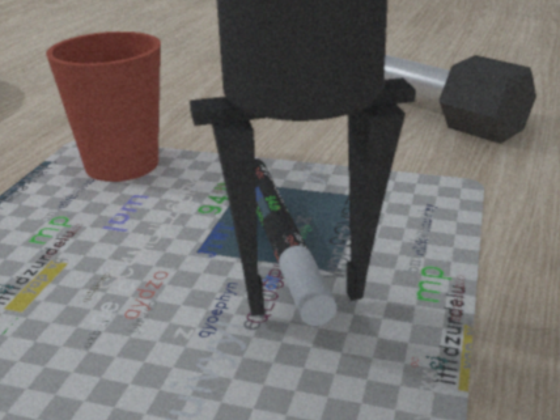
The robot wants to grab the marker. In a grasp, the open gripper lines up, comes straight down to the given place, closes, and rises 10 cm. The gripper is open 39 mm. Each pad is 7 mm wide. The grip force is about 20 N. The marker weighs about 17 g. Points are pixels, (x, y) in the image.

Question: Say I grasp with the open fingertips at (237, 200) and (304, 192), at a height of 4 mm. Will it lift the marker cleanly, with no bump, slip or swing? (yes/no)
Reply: yes
